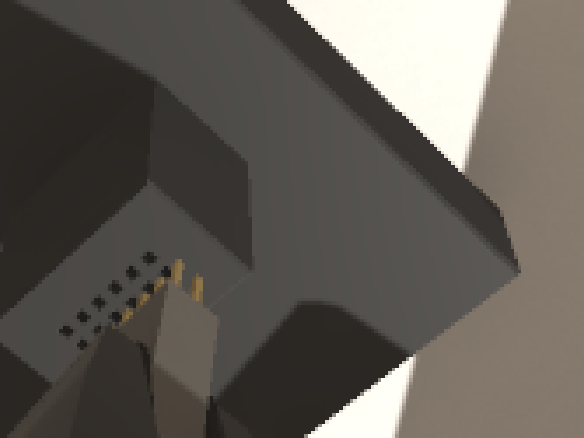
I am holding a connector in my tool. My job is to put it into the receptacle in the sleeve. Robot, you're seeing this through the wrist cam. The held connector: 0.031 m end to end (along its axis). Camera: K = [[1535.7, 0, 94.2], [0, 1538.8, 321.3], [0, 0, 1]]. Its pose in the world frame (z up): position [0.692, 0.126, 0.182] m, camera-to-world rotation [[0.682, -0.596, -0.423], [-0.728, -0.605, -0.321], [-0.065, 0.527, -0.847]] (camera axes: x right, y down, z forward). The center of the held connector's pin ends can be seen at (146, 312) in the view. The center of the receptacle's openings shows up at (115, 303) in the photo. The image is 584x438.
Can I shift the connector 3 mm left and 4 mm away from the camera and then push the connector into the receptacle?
Not yet. Swing the connector's rear end 4° right, pivoting on its tip. Roll it 4° clockwise, as seen from its rear end. Then make that move, and push it straight in.
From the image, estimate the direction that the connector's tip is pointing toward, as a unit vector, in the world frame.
[0.03, -0.06, -1.00]
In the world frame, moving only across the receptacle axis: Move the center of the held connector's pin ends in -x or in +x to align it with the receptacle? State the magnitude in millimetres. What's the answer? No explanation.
5 mm -x
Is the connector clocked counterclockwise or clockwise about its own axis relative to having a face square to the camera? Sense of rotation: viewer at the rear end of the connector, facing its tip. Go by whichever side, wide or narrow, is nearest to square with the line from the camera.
Clockwise
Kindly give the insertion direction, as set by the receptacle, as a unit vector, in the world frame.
[0.00, 0.00, -1.00]
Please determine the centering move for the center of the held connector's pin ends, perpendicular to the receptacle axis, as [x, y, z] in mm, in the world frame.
[-5.3, -0.1, 0.0]
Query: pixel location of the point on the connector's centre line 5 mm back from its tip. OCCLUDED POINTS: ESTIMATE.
(141, 338)
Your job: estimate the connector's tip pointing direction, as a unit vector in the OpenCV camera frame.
[0.13, -0.51, 0.85]
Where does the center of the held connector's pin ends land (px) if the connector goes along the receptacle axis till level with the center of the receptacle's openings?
(149, 271)
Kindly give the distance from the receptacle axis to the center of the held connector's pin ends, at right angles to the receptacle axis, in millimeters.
5
